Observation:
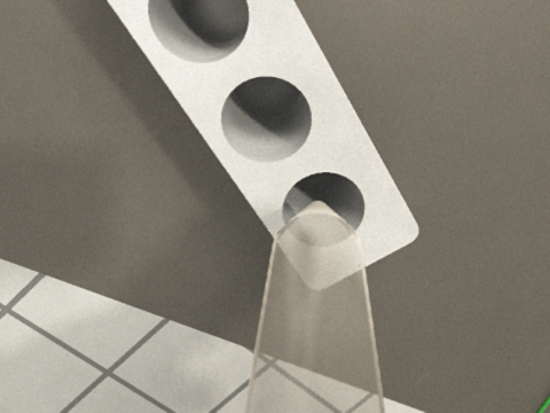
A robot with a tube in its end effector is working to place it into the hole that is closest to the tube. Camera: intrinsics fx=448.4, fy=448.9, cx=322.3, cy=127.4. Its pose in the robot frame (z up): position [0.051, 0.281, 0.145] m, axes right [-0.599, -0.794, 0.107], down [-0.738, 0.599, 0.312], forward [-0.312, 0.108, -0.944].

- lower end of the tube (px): (317, 209)
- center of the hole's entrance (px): (323, 210)
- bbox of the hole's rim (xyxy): [282, 172, 364, 246]
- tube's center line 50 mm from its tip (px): (316, 327)
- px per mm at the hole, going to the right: 3.0
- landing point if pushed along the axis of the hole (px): (316, 205)
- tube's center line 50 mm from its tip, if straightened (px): (339, 318)
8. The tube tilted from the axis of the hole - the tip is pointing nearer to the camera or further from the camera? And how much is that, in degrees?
nearer, 2°
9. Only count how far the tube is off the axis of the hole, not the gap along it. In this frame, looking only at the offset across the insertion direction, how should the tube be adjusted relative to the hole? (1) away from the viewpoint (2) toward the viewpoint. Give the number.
1
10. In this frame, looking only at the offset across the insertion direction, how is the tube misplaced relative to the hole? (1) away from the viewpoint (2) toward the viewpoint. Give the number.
2
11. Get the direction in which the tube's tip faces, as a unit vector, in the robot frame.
[-0.02, -0.11, -0.99]
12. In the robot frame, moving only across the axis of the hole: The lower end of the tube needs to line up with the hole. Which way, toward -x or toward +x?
-x
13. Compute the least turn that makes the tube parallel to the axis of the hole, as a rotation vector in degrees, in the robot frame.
[6, -1, 0]
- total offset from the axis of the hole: 3 mm
